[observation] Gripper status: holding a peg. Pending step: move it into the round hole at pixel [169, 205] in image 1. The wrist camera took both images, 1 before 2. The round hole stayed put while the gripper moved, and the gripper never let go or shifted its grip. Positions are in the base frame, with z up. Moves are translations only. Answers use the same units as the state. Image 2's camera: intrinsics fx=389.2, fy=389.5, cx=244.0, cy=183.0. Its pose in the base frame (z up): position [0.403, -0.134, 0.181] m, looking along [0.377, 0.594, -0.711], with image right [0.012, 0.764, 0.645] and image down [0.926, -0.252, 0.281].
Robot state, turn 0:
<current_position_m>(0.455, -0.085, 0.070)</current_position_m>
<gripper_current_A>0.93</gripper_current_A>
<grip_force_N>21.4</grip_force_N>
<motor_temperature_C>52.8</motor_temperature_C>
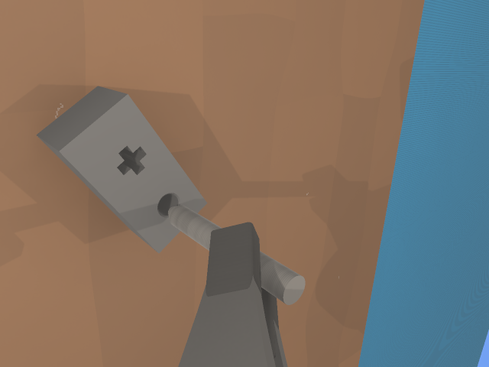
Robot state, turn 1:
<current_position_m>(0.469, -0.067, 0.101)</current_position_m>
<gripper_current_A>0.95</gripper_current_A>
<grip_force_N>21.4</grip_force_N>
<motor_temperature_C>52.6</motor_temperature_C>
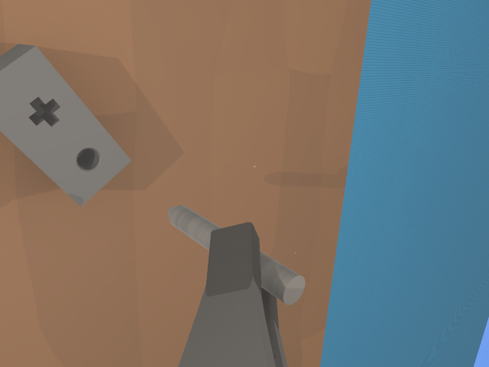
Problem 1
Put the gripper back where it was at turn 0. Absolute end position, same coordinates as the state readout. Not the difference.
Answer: (0.455, -0.085, 0.070)
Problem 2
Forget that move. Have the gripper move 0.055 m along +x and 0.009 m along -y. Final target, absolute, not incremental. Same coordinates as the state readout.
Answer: (0.524, -0.076, 0.101)
